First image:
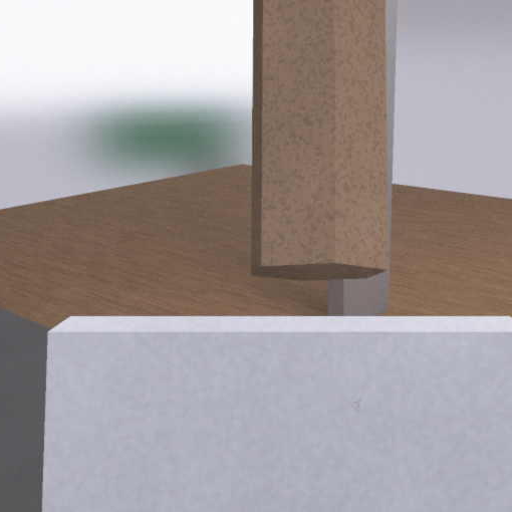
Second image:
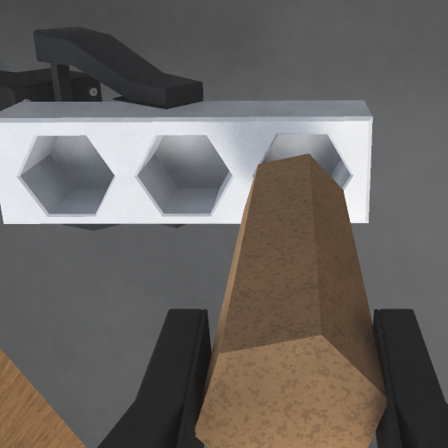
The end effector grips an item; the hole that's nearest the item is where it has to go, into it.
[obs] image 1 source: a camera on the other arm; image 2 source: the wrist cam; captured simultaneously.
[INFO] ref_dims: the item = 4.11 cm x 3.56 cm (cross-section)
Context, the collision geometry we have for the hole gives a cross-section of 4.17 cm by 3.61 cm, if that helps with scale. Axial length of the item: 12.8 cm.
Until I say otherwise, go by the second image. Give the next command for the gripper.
Turn the item 12.2° clockwise, as seen from its tail end. Shift the item 4.1 mm right and 3.5 mm toward the camera. Then slide it straight in.
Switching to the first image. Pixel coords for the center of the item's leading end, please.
[317, 272]
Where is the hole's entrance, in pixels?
[305, 346]
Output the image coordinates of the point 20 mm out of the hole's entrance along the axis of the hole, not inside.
[305, 278]
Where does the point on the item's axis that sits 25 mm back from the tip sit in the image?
[317, 187]
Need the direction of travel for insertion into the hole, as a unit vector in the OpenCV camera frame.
[0.00, 1.00, -0.09]
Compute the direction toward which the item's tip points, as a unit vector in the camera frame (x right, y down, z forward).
[0.00, 1.00, -0.09]
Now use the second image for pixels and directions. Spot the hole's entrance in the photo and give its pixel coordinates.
[302, 175]
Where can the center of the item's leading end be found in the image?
[293, 200]
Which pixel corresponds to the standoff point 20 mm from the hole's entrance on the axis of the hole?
[303, 191]
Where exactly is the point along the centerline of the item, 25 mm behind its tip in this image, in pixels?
[292, 224]
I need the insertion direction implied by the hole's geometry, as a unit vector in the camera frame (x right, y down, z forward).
[0.01, -0.33, 0.94]
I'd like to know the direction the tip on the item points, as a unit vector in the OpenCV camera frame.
[0.01, -0.33, 0.94]
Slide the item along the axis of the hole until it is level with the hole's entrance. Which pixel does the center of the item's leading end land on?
[293, 183]
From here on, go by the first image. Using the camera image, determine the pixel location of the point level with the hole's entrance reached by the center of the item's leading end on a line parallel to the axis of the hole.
[317, 346]
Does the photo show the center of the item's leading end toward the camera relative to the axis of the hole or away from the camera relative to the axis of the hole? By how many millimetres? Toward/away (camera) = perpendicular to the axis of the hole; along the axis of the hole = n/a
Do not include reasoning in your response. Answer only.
4.1 mm toward
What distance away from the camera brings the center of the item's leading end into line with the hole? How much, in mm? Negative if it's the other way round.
4.1
